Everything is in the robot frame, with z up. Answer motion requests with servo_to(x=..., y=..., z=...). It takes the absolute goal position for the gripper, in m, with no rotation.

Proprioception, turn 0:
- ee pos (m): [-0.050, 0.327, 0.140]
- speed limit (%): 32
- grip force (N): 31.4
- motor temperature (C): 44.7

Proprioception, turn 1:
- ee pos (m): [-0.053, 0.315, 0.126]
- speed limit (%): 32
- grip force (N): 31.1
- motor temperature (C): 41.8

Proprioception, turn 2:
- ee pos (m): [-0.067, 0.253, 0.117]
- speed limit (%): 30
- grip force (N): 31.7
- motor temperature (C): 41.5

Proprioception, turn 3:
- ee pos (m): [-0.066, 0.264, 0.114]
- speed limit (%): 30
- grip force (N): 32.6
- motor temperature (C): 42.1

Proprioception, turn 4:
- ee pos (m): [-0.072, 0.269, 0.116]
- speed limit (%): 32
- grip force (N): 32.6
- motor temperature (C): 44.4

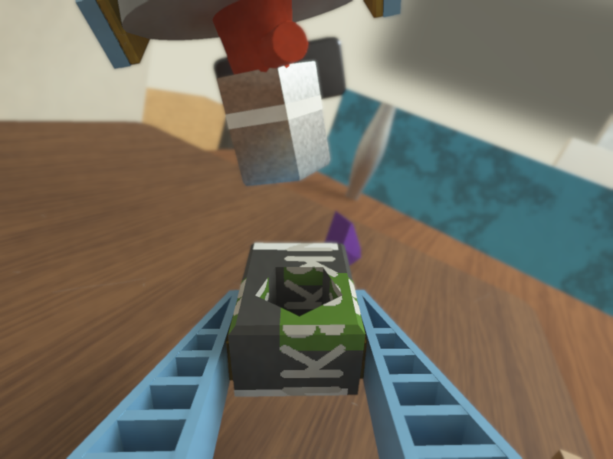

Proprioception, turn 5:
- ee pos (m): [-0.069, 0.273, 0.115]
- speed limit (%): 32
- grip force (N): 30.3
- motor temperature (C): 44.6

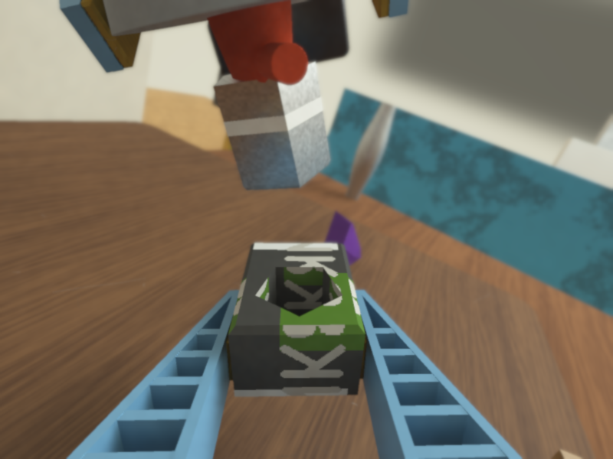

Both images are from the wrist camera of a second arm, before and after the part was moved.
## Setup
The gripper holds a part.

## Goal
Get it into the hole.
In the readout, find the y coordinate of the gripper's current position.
0.273 m
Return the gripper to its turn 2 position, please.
servo_to(x=-0.067, y=0.253, z=0.117)
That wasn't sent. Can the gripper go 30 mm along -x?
servo_to(x=-0.099, y=0.273, z=0.115)
